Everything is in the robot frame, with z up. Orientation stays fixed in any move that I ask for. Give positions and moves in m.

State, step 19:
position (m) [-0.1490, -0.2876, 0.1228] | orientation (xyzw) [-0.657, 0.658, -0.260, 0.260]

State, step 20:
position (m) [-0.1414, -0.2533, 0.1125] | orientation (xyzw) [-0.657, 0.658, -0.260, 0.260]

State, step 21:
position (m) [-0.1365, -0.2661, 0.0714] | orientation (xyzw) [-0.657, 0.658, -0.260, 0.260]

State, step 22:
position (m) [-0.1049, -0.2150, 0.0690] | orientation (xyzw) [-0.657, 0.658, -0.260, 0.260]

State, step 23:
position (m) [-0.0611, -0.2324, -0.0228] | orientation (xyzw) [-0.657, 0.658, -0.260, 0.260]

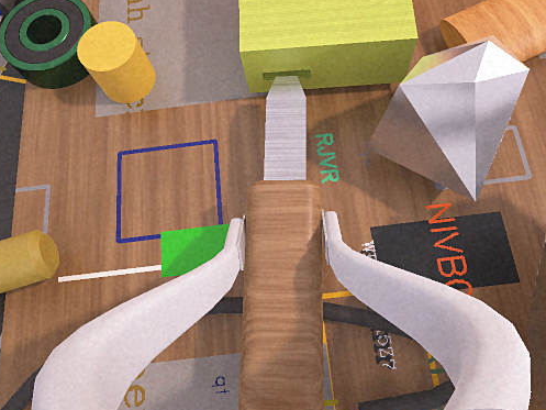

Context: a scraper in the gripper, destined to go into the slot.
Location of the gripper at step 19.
[-0.1490, -0.2876, 0.1228]
